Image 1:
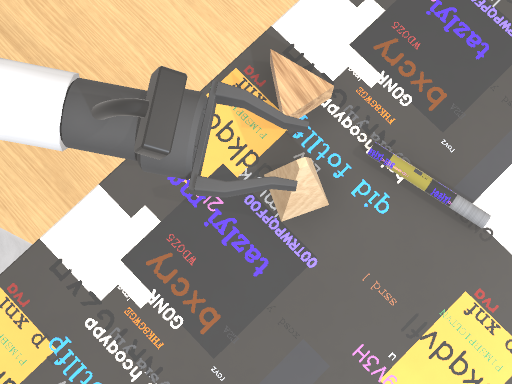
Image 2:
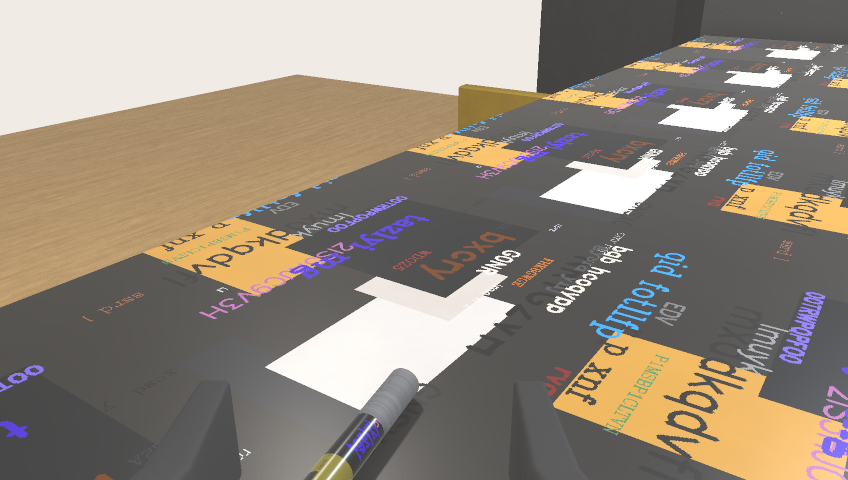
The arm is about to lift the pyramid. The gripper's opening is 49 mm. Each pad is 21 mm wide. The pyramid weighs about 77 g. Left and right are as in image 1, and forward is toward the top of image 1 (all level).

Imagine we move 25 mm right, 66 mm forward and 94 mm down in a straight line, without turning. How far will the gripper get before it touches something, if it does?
About 27 mm
